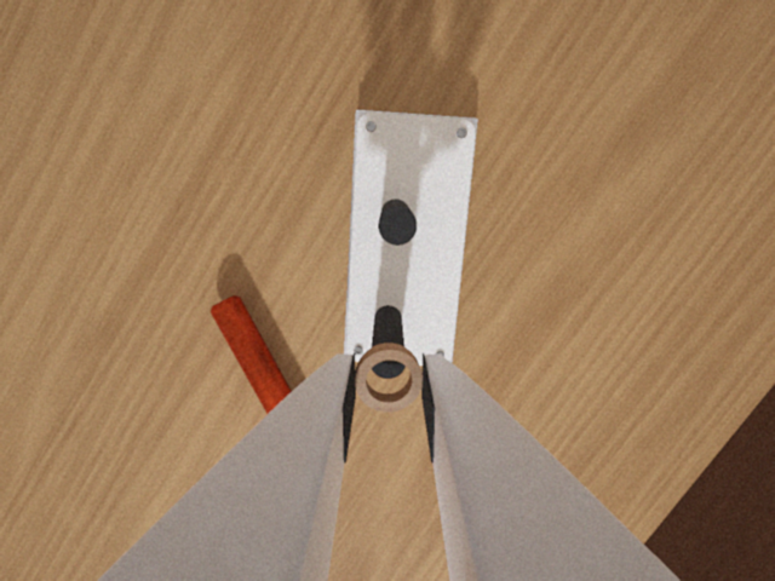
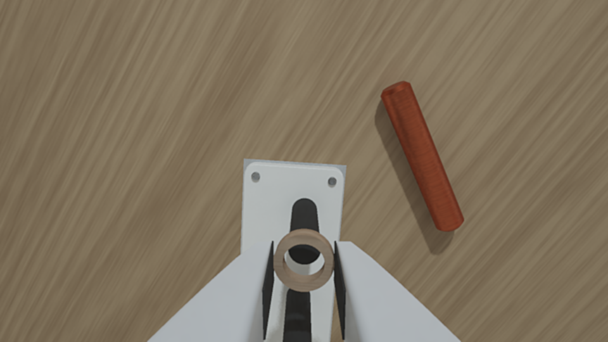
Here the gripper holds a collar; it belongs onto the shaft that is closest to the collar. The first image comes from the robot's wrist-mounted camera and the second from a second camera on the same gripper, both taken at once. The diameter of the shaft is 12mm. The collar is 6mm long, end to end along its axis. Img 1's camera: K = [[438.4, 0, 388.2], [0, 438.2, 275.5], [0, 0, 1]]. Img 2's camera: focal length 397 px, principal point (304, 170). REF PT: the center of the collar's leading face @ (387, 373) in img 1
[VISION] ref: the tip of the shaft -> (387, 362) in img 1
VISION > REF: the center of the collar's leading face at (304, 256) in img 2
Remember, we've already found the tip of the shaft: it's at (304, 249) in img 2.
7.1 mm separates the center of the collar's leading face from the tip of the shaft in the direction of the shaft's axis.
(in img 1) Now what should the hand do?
Tilt the collar's rear end 4° to the left, pivoting on its leading end. Then slide it straight on.
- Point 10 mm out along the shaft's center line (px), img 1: (387, 375)
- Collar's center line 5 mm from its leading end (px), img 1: (389, 380)
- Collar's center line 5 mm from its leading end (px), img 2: (303, 262)
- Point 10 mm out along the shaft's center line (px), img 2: (304, 261)
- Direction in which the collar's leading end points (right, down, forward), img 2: [0.07, -0.21, 0.97]
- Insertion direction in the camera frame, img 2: [0.00, -0.22, 0.98]
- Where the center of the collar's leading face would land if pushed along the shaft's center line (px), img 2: (304, 248)
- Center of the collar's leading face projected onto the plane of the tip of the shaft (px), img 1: (387, 363)
